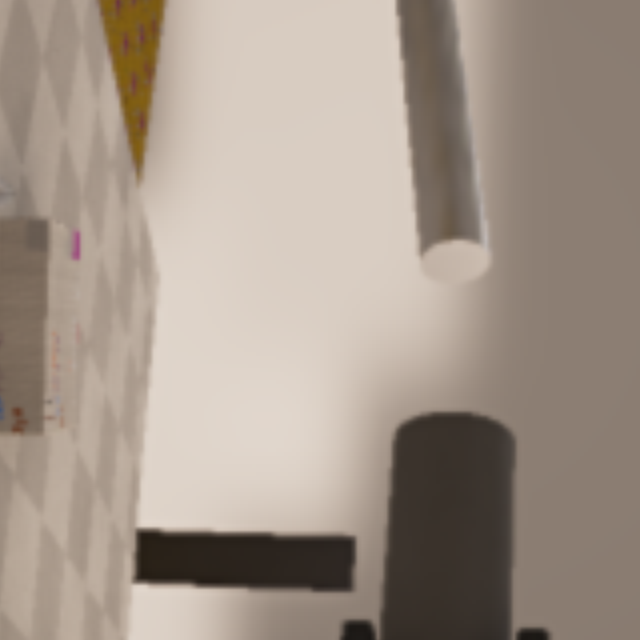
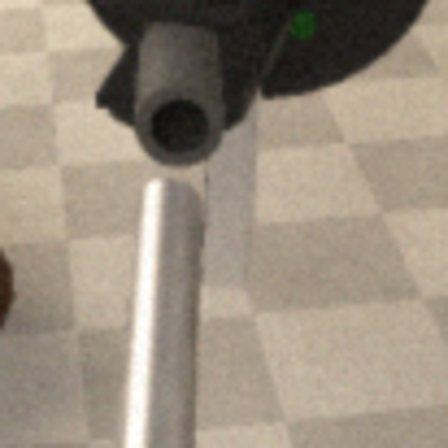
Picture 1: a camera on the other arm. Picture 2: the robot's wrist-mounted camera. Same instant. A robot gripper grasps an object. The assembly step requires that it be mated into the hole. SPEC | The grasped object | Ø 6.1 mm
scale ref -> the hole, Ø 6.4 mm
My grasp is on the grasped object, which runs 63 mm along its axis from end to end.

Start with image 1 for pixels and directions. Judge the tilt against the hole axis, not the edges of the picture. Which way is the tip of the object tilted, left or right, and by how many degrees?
Right, 7 degrees
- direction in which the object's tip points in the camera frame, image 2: [0.05, -0.53, 0.85]

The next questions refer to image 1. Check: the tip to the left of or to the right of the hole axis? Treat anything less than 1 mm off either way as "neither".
neither

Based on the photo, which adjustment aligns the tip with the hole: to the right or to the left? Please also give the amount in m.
right, 0.001 m

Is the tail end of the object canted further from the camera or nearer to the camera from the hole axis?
further

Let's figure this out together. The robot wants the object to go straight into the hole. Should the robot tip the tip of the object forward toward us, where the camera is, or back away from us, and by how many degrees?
Back away from us, 2 degrees.
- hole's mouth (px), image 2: (179, 126)
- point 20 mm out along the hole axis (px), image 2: (180, 209)
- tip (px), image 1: (455, 262)
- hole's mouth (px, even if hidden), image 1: (454, 441)
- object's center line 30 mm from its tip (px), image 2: (157, 415)
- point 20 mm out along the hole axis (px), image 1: (463, 237)
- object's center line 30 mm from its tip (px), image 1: (428, 27)

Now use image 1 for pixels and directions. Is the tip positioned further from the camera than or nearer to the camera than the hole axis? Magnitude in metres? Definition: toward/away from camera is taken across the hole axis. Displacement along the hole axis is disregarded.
further, 0.001 m

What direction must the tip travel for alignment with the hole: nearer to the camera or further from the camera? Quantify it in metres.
nearer, 0.001 m
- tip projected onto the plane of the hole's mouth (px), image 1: (446, 446)
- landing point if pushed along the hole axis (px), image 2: (170, 131)
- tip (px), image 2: (170, 205)

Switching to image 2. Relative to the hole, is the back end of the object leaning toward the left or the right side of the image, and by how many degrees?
Toward the left side, 2 degrees

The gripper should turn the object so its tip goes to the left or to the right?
So the tip goes to the left.

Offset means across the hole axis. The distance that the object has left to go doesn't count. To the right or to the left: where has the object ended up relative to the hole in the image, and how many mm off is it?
To the left, 1 mm
